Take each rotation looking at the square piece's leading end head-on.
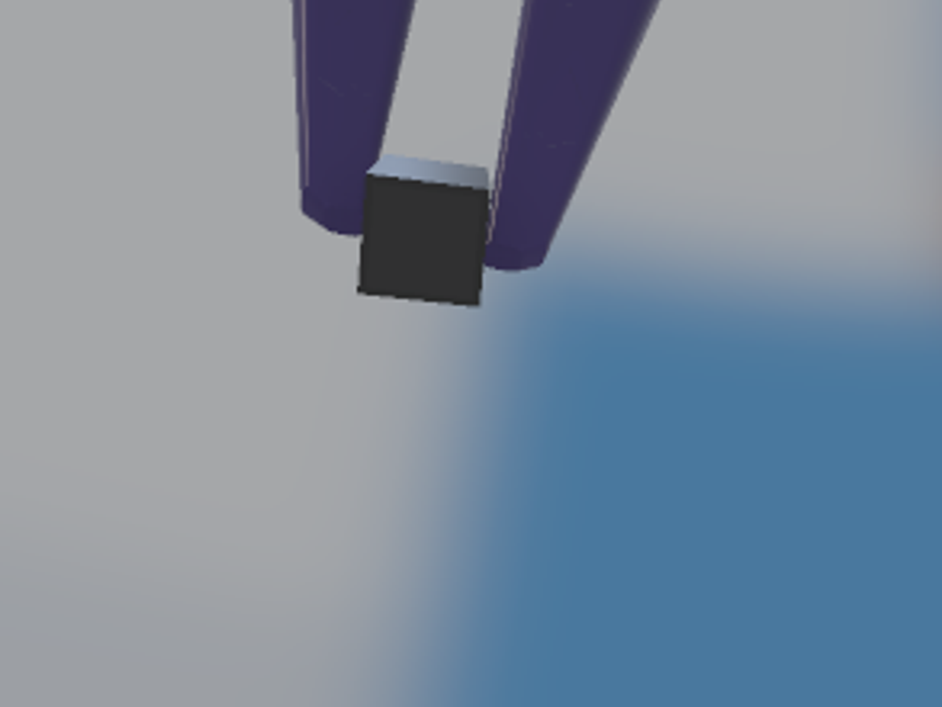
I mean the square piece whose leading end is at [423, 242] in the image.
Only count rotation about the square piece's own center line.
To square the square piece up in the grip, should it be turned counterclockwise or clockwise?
clockwise
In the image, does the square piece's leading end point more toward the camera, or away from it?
toward
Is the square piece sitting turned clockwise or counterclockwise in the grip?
counterclockwise
